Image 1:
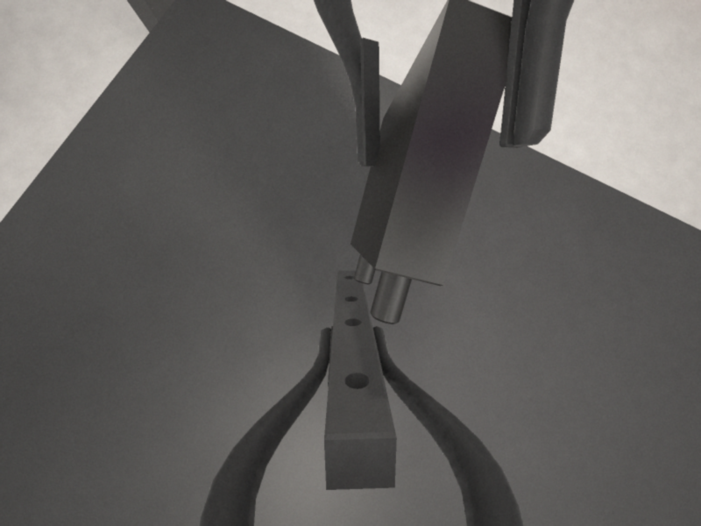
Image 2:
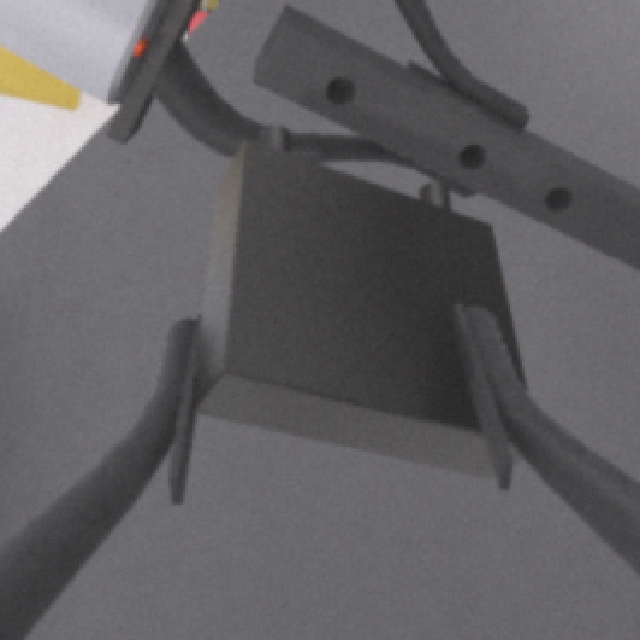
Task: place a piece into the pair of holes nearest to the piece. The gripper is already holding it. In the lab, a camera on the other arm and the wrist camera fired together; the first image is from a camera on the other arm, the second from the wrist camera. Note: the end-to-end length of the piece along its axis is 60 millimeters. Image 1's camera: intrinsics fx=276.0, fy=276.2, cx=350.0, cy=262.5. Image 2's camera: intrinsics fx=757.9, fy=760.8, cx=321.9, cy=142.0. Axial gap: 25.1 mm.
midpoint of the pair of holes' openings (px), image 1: (354, 346)
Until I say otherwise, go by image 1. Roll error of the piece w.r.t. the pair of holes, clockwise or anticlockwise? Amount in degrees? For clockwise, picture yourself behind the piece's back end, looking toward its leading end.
3° anticlockwise
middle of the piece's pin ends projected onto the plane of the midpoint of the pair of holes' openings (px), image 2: (348, 114)
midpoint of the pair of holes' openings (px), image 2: (408, 125)
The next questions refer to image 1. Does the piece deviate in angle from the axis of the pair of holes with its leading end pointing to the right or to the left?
left
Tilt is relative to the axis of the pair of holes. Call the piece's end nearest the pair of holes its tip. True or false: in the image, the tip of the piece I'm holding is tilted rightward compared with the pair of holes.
False
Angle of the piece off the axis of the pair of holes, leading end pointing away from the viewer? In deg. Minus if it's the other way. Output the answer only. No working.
-7
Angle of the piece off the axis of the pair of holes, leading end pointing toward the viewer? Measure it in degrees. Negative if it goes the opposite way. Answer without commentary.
7
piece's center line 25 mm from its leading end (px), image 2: (362, 256)
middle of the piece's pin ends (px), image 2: (357, 163)
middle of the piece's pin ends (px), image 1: (370, 296)
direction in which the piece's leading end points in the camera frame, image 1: [-0.25, 0.96, 0.12]
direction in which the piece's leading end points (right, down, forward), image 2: [-0.01, -0.69, 0.72]
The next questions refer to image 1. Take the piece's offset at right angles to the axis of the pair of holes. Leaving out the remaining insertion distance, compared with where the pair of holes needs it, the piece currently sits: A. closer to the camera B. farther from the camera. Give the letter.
A
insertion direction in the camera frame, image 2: [-0.04, -0.45, 0.89]
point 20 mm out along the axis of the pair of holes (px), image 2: (421, 163)
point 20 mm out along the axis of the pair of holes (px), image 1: (354, 295)
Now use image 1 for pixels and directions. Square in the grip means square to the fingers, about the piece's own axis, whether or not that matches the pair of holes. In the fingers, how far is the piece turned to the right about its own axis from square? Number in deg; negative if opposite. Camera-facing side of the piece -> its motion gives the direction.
-27
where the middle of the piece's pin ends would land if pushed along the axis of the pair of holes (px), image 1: (370, 370)
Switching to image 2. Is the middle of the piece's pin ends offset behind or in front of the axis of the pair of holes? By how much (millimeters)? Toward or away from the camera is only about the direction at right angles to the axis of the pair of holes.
7 mm in front
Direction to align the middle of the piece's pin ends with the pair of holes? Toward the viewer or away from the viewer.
away
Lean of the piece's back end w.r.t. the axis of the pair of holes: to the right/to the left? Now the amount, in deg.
6° left
